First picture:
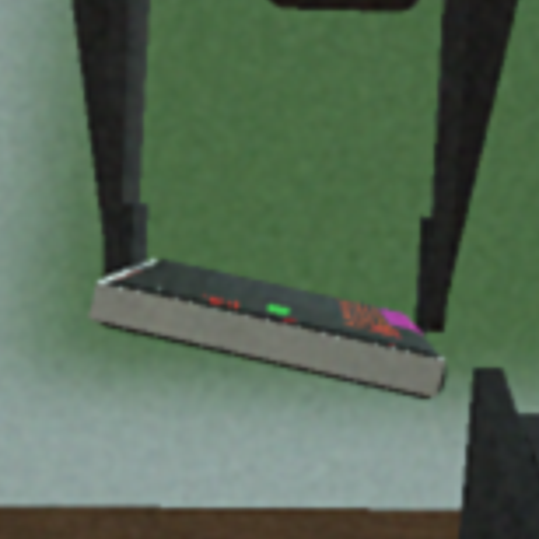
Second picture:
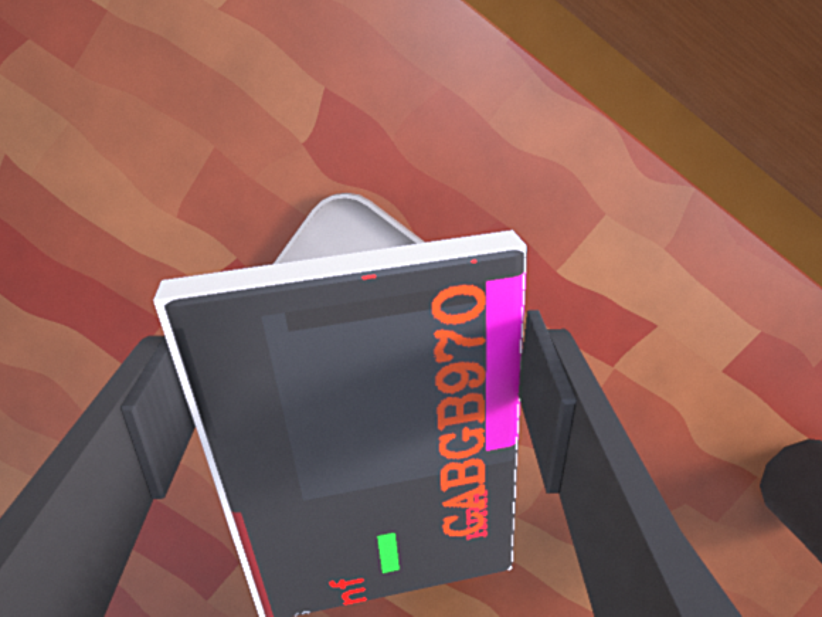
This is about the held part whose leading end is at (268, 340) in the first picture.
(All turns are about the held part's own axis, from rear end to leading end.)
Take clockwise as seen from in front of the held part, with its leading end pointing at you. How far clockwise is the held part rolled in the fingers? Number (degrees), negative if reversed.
10
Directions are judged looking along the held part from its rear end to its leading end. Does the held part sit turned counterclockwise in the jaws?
Yes
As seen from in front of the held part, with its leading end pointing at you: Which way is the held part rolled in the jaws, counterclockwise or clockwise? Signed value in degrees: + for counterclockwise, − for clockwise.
-10
